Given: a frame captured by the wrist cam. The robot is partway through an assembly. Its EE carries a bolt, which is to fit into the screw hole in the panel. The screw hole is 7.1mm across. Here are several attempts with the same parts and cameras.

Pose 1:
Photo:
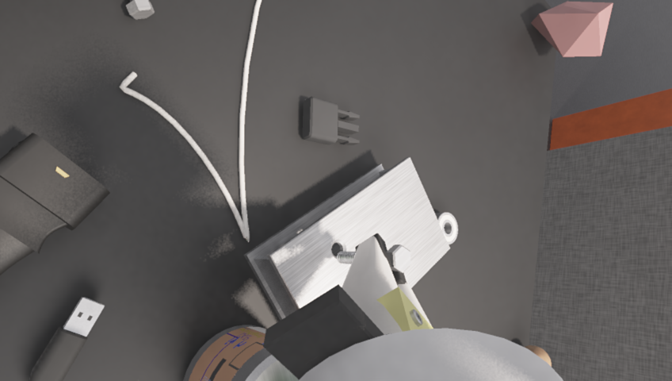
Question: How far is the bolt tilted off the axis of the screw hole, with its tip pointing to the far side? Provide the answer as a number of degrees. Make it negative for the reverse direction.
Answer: 0

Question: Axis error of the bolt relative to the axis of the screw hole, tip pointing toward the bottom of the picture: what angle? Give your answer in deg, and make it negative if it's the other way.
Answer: 0

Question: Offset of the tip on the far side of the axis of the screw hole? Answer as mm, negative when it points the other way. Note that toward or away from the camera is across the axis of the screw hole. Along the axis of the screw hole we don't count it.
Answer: -4

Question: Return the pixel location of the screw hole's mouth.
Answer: (338,249)

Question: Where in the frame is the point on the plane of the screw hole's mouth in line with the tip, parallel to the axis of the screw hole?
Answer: (332,257)

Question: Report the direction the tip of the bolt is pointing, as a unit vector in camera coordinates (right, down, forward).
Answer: [-0.59, 0.11, 0.80]

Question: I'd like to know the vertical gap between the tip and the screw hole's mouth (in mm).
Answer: 7 mm

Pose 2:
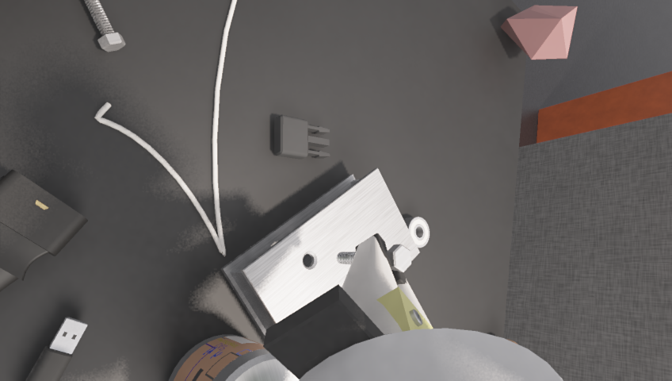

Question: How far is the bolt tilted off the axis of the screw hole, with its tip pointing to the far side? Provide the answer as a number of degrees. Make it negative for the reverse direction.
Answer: 0

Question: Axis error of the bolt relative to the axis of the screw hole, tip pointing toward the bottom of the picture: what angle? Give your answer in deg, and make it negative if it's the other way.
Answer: 0

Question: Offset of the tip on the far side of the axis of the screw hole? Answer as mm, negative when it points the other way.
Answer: -1

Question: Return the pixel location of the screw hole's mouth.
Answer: (309,260)

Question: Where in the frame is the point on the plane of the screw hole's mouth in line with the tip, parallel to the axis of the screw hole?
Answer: (308,258)

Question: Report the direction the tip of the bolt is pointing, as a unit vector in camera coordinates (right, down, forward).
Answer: [-0.60, 0.12, 0.79]

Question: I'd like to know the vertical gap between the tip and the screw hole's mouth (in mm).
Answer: 27 mm

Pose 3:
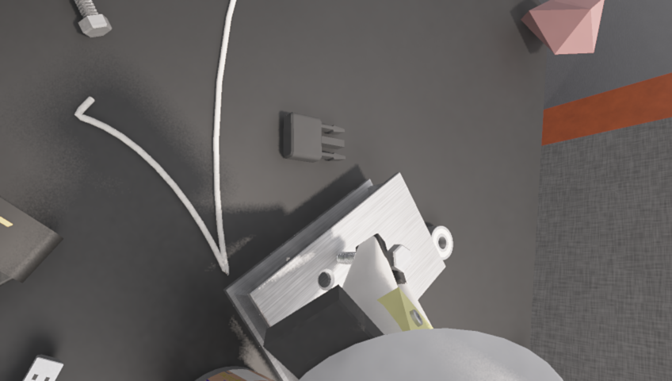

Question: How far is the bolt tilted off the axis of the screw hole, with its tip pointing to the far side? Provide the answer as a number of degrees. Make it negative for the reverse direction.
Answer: 0

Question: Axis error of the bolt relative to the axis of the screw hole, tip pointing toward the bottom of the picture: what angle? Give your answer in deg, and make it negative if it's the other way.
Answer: 0

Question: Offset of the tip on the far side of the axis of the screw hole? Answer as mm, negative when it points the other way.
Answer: +8

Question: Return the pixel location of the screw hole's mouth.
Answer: (326,279)

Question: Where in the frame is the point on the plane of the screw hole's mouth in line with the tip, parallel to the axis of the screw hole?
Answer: (340,258)

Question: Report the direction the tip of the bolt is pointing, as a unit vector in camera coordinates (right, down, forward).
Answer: [-0.60, 0.13, 0.79]

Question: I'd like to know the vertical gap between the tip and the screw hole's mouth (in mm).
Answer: 0 mm

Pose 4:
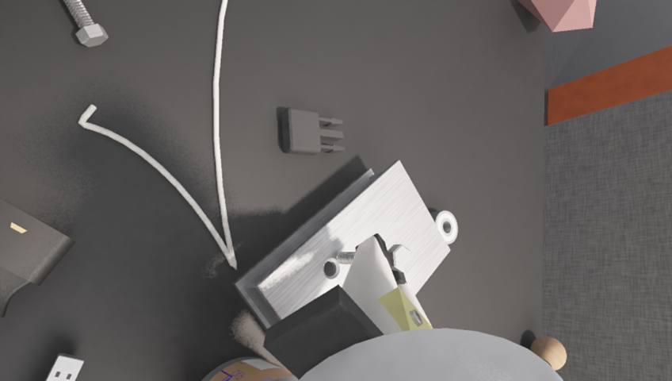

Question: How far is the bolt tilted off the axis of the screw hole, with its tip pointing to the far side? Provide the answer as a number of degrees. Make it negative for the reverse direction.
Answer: -2

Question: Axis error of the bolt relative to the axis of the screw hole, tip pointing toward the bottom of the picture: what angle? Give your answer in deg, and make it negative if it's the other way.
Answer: -1

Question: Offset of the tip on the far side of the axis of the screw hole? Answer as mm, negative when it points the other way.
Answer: +4

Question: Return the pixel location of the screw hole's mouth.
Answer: (331,268)

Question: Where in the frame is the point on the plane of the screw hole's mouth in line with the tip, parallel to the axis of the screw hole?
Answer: (339,258)

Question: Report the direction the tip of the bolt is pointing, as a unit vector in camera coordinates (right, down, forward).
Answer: [-0.60, 0.12, 0.79]

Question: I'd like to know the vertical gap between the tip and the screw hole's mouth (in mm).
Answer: 2 mm

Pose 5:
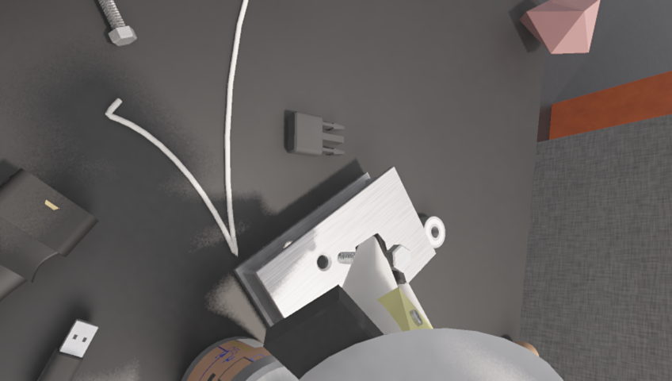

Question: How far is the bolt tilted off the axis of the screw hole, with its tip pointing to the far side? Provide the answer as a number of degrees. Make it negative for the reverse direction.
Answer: 0

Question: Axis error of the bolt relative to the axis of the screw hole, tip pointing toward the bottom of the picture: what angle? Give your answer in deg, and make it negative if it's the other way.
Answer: +1

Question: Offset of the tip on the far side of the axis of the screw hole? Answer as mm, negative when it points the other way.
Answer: -3

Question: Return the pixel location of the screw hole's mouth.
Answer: (324,261)

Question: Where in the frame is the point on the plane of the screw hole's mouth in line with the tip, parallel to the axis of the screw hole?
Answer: (320,257)

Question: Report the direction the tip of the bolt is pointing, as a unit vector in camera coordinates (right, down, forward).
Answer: [-0.59, 0.12, 0.80]

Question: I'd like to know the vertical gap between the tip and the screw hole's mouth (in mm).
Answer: 18 mm

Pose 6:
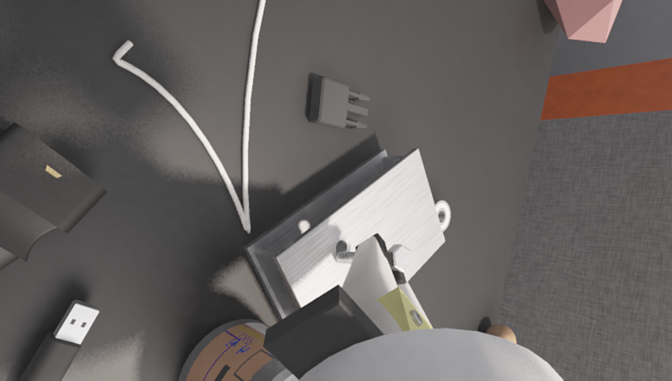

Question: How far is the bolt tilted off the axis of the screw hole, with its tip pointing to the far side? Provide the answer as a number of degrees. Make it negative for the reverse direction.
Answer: +7

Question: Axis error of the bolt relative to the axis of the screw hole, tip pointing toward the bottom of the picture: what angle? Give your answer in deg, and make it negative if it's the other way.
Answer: +9

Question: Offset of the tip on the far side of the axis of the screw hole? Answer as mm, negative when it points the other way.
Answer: -1

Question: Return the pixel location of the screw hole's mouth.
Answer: (343,247)

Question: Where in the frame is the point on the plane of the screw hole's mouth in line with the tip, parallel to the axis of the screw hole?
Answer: (339,257)

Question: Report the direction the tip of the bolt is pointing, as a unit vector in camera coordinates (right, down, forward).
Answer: [-0.60, 0.12, 0.79]

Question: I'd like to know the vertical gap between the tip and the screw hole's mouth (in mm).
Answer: 1 mm

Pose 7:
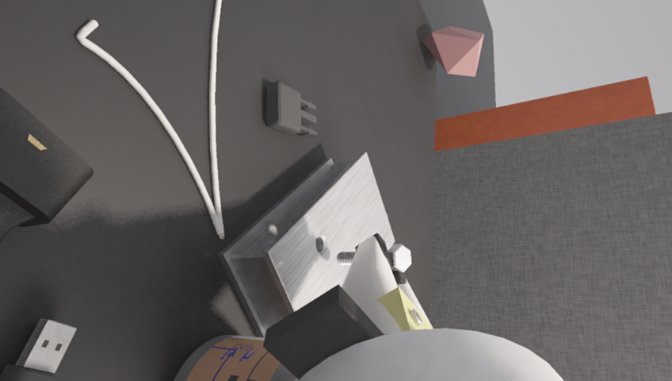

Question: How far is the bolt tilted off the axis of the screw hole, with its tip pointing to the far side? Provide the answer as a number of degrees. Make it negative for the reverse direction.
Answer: +22

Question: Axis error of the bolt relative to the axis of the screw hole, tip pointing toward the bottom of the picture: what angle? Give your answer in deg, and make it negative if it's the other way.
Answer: -1

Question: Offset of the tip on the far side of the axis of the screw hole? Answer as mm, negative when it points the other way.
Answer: +6

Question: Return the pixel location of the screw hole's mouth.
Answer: (321,244)

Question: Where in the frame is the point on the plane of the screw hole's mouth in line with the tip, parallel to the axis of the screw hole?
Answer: (329,258)

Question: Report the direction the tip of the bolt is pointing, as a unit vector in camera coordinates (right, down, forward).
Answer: [-0.60, 0.12, 0.79]

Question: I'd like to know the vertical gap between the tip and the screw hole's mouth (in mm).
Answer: 6 mm

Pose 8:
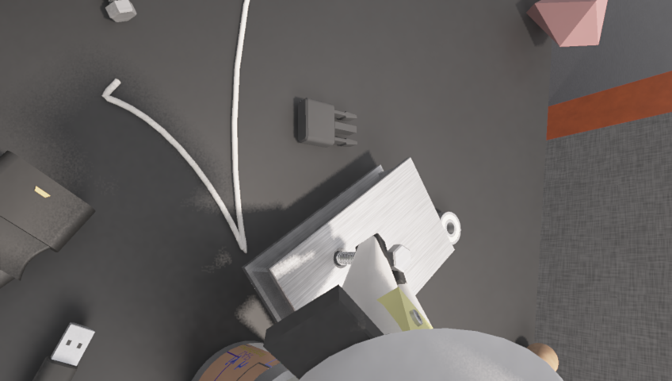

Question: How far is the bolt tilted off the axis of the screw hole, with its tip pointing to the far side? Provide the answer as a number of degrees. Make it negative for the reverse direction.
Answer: 0

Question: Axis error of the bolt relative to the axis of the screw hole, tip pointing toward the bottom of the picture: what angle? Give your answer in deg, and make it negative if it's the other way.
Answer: 0

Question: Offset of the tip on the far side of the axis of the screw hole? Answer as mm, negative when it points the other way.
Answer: 0

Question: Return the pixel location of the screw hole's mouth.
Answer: (341,258)

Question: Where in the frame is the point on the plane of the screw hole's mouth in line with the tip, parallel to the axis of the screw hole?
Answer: (341,258)

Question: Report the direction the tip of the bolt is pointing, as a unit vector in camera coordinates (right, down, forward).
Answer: [-0.60, 0.12, 0.79]

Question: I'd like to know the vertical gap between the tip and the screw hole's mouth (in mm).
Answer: 0 mm
